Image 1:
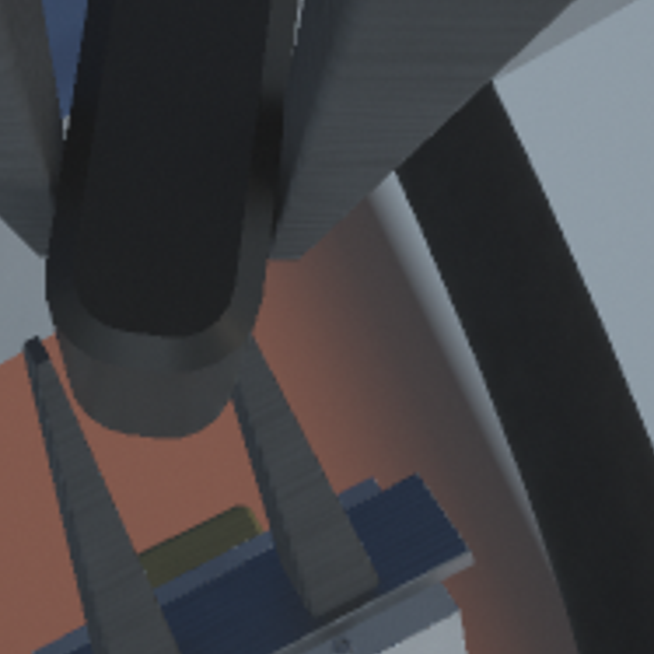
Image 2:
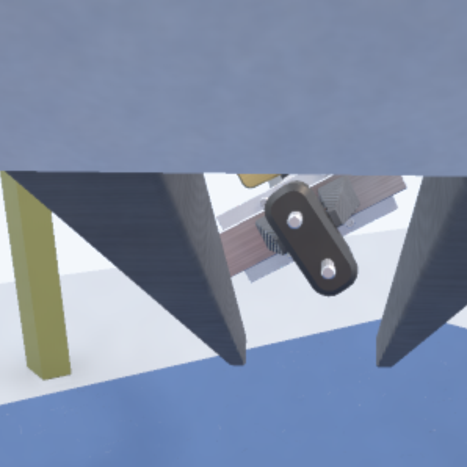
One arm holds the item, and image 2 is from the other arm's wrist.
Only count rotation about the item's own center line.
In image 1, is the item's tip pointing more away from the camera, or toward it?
Away
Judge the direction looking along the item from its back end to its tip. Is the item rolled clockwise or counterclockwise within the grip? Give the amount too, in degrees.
Clockwise, 7°
